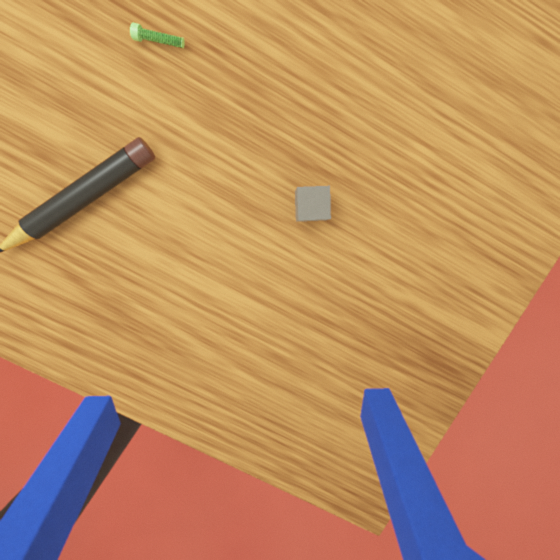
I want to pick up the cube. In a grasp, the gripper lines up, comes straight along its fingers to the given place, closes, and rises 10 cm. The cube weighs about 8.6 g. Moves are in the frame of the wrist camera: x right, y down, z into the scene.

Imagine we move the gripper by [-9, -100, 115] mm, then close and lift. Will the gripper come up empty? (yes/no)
yes
